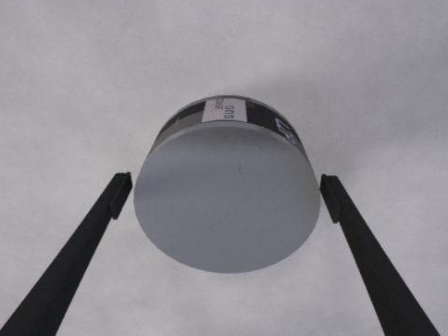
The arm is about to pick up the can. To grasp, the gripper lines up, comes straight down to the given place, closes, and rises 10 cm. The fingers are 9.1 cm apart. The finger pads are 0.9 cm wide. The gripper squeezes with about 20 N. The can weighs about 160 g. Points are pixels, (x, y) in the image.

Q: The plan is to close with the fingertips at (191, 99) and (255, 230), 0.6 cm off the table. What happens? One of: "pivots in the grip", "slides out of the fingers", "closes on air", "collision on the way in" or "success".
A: success
